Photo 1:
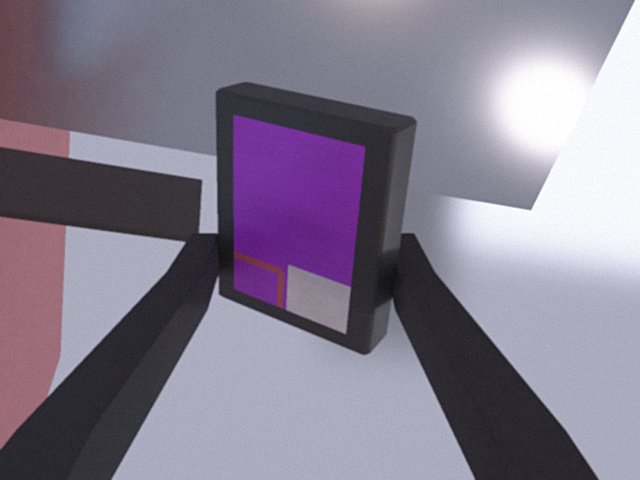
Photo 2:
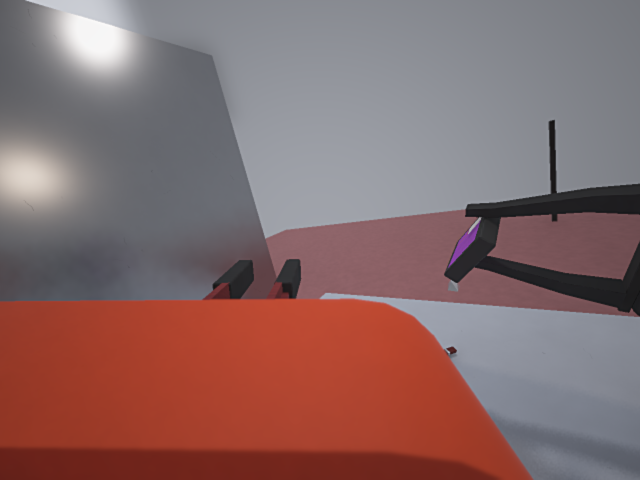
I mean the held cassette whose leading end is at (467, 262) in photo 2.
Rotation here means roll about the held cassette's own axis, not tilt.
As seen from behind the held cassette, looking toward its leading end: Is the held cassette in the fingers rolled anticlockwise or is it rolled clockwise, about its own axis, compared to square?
anticlockwise
